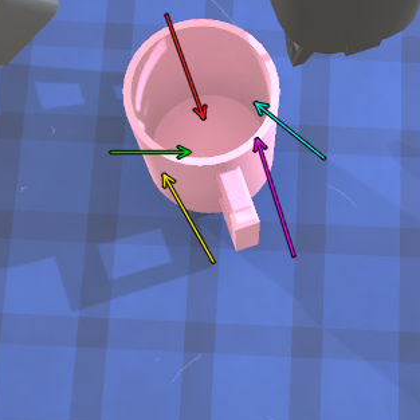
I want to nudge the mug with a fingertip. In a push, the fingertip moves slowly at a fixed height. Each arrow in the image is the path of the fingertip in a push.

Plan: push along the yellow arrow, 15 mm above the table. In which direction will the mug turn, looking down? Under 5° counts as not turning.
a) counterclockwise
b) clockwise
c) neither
b
